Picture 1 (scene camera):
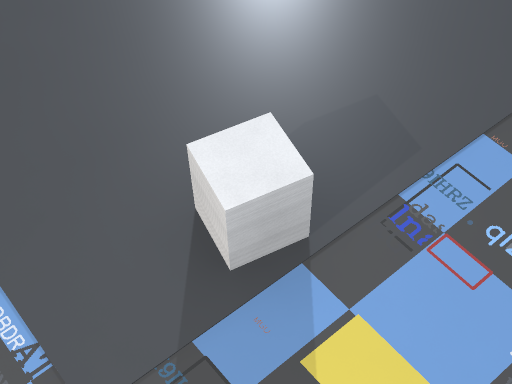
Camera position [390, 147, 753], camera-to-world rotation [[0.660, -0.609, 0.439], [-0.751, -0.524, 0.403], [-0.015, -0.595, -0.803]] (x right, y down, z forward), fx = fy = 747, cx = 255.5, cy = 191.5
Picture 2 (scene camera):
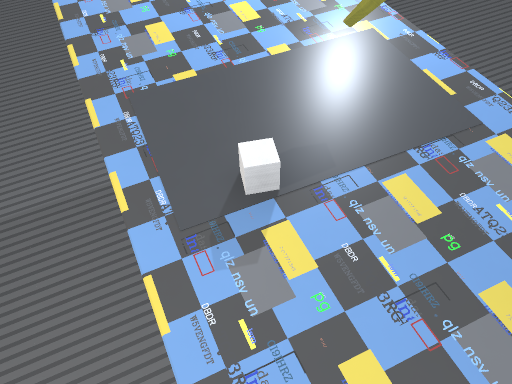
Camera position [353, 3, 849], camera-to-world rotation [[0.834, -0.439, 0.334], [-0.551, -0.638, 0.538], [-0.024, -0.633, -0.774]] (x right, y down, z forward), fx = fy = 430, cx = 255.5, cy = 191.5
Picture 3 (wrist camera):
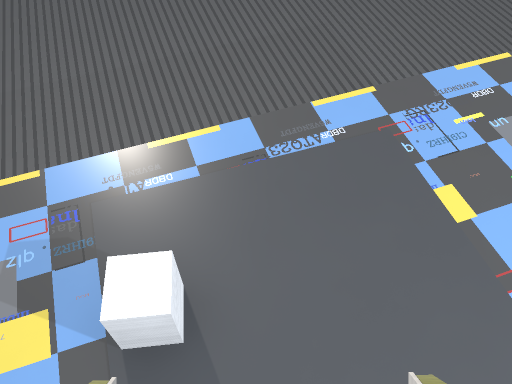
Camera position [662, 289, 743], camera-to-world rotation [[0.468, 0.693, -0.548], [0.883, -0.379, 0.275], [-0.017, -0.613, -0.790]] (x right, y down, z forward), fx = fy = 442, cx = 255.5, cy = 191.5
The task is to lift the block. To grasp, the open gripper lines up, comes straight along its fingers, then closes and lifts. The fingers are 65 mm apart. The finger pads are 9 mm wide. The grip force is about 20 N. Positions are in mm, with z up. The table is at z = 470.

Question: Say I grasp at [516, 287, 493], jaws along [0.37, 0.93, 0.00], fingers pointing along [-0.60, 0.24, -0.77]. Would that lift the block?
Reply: Yes
